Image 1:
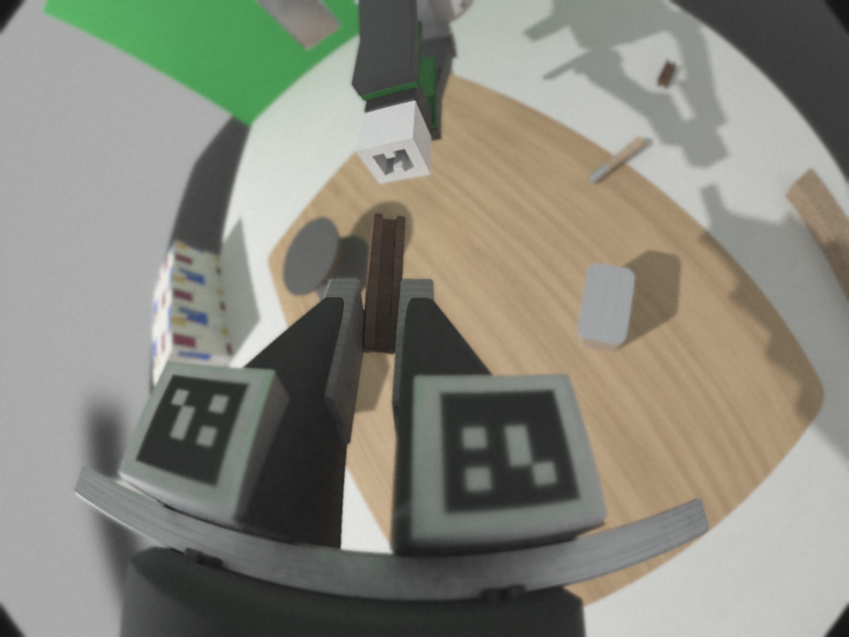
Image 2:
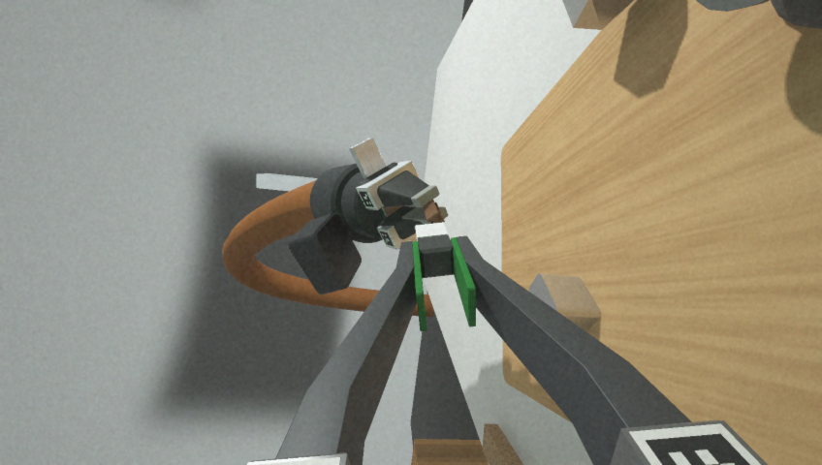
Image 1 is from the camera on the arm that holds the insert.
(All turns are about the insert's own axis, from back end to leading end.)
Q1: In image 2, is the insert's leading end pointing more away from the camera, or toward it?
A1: toward
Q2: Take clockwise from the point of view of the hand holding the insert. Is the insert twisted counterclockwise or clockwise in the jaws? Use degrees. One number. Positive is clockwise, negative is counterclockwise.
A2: +14
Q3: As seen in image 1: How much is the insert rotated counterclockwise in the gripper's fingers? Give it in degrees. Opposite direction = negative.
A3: -14
